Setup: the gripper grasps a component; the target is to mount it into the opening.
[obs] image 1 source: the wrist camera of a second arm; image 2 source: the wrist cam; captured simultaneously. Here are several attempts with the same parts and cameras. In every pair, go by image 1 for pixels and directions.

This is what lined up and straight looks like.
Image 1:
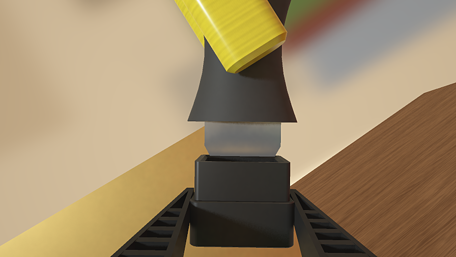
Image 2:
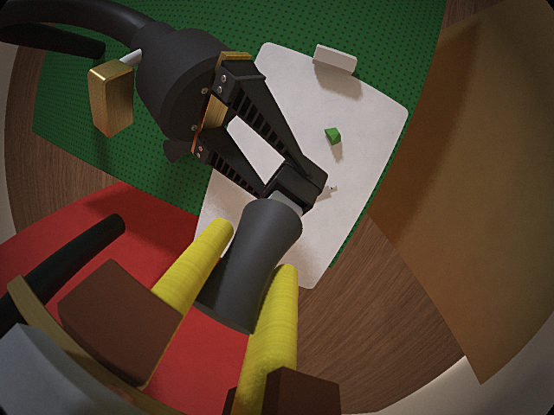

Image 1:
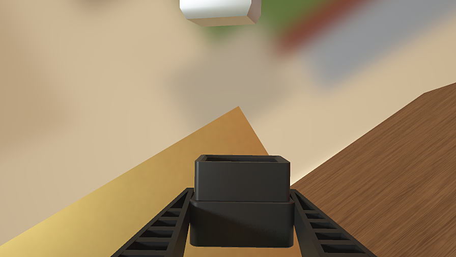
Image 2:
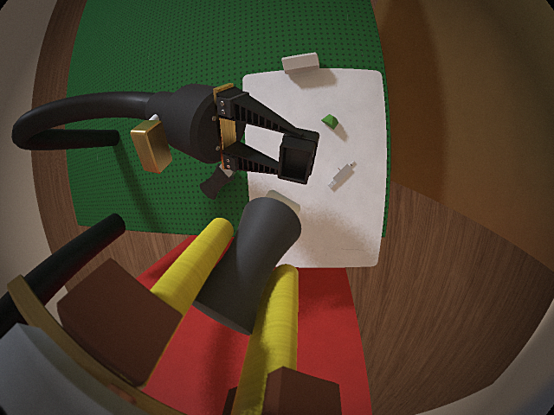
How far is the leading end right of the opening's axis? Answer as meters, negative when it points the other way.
-0.0083
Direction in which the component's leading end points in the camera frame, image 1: [-0.01, 0.99, 0.15]
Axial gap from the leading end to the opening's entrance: 0.0538 m

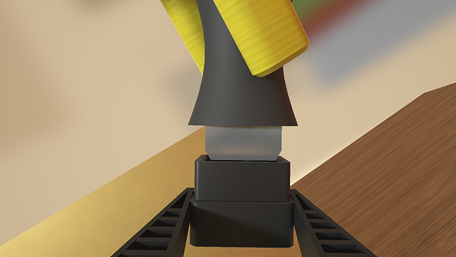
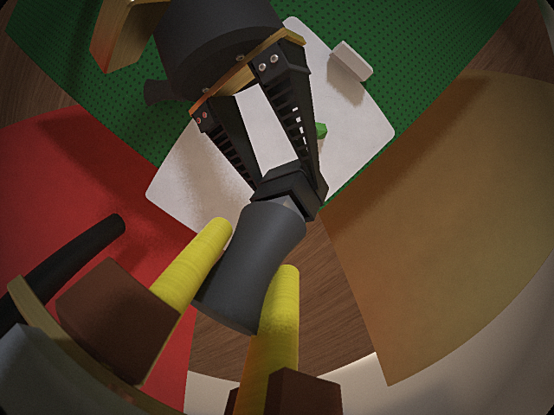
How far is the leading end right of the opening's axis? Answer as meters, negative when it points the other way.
+0.0003
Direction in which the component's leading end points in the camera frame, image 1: [-0.01, 1.00, 0.02]
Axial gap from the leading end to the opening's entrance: 0.0003 m

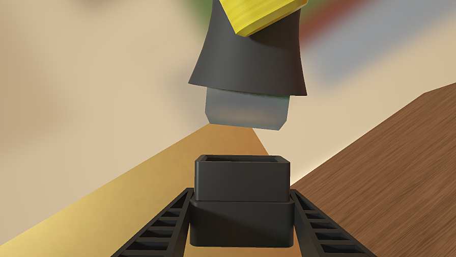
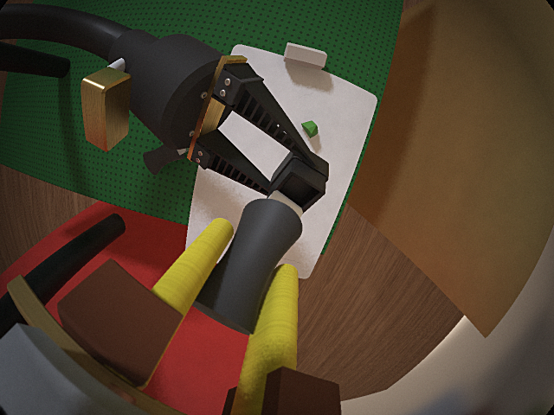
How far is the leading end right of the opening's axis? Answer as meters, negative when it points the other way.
+0.0006
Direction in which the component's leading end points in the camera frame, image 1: [-0.10, 0.98, 0.19]
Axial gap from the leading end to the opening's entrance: 0.0137 m
